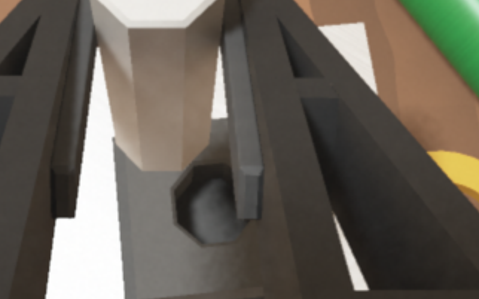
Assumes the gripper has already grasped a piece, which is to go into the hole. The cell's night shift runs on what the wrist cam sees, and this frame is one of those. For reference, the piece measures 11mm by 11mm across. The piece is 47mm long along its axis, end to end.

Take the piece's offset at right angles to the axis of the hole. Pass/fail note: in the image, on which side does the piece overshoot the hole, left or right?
Left

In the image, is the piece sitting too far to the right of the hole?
No

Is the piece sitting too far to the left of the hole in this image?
Yes

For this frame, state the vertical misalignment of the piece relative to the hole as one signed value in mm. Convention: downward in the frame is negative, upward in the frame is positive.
+3 mm

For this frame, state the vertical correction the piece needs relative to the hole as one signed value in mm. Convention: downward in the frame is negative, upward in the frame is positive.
-3 mm

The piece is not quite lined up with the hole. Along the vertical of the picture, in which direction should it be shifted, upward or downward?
Downward
